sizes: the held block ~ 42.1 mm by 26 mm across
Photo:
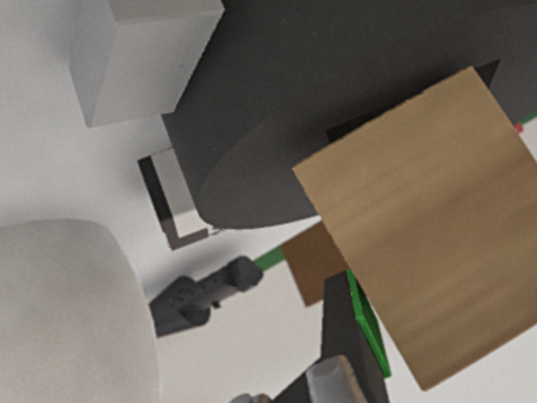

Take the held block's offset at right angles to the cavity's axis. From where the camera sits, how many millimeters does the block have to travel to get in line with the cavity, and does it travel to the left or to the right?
8.2 mm, to the right
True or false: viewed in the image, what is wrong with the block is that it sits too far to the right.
False
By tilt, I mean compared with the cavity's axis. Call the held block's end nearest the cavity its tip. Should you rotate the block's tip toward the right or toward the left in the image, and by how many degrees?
Toward the right, 7°
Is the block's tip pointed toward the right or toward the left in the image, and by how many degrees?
Toward the left, 7°
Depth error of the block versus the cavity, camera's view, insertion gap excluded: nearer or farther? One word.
nearer
